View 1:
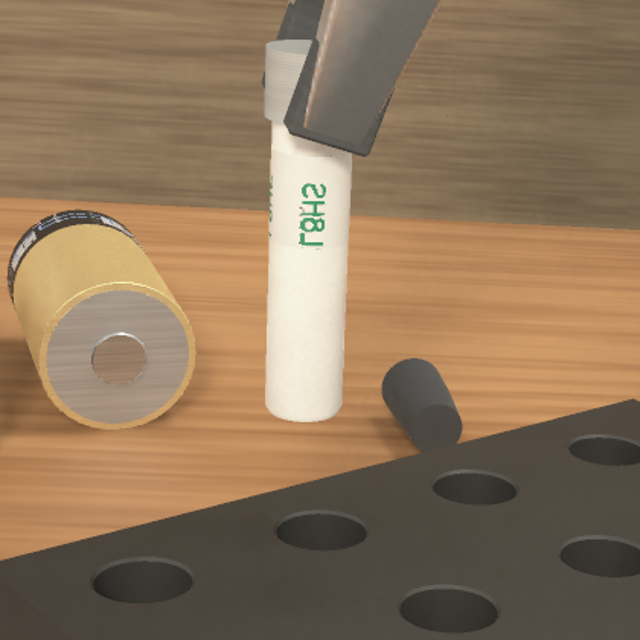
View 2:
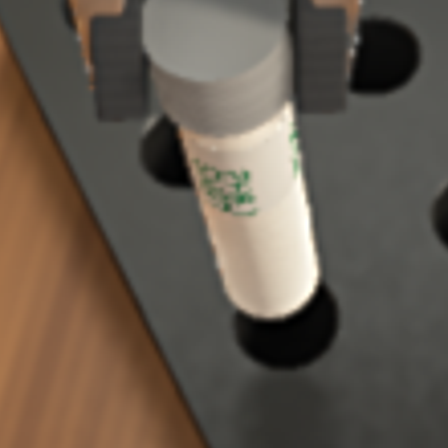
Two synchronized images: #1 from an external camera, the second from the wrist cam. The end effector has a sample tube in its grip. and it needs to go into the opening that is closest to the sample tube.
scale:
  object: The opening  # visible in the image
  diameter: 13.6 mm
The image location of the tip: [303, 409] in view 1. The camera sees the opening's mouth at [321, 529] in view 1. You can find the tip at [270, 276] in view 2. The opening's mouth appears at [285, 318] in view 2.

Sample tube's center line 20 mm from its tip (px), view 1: [307, 278]
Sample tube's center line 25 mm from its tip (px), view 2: [247, 172]
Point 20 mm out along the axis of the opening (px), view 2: [269, 249]
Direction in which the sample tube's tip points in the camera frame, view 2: [0.12, 0.60, 0.79]
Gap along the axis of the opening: 0.0196 m
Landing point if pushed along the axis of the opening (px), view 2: [285, 342]
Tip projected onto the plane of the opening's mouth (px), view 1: [299, 530]

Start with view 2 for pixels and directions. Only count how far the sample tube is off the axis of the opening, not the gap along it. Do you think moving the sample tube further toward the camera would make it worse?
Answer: Yes

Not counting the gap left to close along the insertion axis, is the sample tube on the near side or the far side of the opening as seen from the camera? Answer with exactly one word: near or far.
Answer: near
